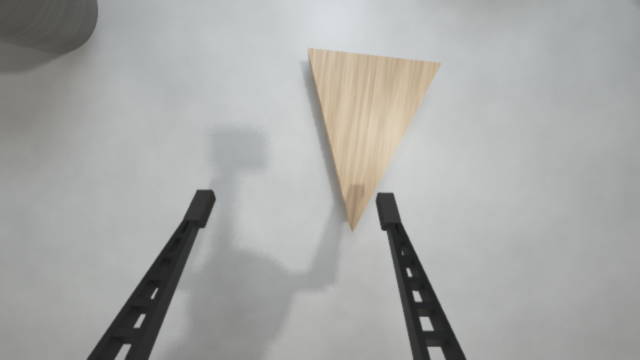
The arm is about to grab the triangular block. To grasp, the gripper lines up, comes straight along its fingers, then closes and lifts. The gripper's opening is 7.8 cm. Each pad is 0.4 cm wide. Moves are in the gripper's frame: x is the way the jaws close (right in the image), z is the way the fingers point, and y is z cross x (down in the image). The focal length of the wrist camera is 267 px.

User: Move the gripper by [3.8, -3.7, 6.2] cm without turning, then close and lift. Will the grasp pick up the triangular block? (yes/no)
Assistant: no
